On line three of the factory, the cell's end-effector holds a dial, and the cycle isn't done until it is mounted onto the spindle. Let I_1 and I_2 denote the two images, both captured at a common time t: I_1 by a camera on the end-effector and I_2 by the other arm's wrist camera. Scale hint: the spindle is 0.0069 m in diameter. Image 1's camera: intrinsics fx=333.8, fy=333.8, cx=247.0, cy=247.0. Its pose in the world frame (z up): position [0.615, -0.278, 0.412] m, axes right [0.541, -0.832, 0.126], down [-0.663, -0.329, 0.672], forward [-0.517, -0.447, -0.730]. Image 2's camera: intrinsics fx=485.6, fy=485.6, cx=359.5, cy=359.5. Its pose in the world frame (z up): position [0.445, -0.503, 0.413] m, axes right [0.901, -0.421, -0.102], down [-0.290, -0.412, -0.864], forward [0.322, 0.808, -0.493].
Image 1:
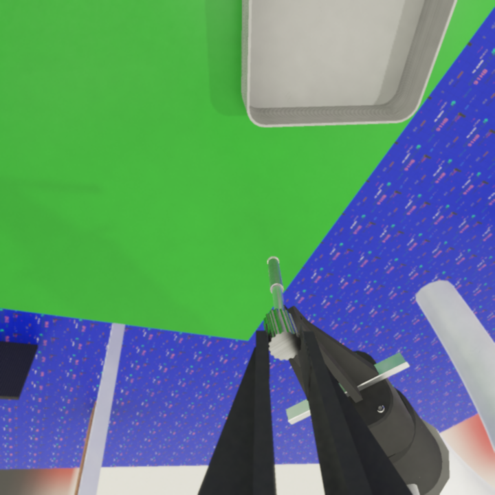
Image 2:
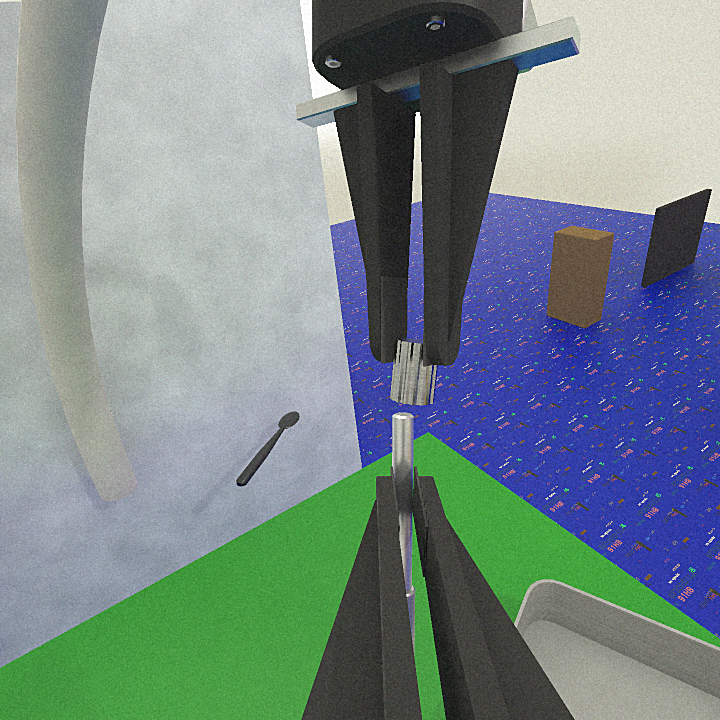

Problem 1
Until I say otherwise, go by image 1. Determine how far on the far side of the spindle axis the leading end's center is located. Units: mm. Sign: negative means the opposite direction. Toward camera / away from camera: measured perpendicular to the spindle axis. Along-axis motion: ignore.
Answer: -13

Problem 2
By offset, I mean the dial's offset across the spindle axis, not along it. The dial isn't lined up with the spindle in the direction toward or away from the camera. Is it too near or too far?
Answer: Too near

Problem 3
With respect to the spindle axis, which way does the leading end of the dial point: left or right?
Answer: left
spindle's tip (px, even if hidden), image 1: [283, 340]
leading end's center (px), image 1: [277, 321]
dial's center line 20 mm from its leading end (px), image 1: [285, 345]
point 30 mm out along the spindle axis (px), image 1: [289, 380]
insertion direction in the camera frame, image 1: [0.02, -0.33, 0.94]
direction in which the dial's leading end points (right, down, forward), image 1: [-0.07, -0.33, 0.94]
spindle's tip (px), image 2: [403, 414]
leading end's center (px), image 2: [411, 399]
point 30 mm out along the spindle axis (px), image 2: [403, 321]
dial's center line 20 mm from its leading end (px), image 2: [417, 343]
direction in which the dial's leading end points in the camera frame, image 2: [-0.08, 0.99, 0.15]
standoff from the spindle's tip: 2 mm
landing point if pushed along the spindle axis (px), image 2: [411, 406]
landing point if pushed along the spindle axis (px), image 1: [277, 318]

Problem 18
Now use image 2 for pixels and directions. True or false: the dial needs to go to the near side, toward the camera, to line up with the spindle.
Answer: True

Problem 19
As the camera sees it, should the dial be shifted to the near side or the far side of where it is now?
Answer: the near side
